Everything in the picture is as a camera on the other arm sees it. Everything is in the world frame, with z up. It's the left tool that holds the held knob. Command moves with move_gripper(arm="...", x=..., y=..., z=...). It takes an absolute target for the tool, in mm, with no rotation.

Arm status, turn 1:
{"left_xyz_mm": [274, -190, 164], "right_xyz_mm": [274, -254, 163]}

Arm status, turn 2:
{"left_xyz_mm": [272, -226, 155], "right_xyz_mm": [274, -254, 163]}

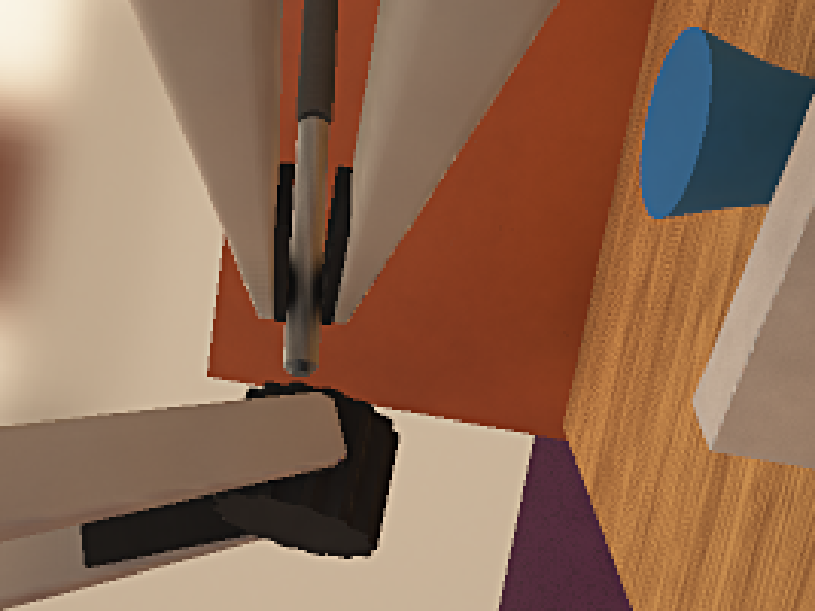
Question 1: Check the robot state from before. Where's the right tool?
[274, -254, 163]
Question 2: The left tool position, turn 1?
[274, -190, 164]
